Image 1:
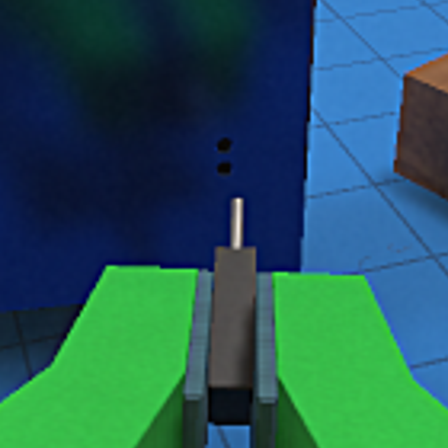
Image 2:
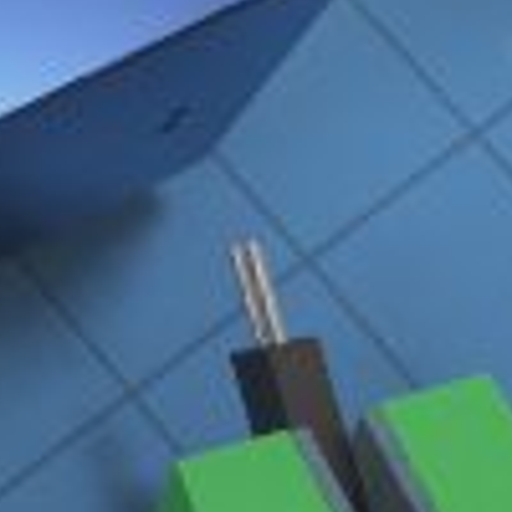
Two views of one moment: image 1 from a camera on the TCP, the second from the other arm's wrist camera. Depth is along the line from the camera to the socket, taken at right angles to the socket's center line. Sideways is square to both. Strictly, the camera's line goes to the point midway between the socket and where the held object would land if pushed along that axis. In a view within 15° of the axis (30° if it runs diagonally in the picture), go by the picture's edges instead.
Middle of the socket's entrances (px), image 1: (224,157)
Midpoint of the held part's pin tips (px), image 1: (237,211)
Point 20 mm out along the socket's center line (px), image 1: (252,249)
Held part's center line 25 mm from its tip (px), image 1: (230,391)
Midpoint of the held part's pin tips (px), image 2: (243,243)
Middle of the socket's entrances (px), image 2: (172,120)
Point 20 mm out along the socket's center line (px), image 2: (303,326)
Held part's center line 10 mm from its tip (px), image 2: (277,361)
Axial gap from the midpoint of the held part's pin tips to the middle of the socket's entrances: 12 mm
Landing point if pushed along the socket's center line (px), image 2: (167,124)
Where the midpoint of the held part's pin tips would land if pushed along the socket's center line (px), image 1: (222,160)

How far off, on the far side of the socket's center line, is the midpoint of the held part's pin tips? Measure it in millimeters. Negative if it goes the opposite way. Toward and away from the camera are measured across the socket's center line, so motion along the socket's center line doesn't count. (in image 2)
0

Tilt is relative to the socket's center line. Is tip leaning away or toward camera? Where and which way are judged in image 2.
toward

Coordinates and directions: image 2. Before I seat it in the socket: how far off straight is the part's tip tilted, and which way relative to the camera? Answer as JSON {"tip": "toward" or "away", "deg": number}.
{"tip": "toward", "deg": 9}

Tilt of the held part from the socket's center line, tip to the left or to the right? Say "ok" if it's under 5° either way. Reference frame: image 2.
Right

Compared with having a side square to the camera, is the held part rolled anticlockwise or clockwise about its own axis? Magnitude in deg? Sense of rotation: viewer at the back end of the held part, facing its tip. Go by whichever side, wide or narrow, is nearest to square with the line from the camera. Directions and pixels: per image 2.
Hard to tell from this view: somewhere between 38° clockwise and 2° anticlockwise. A closer look or another angle would help.
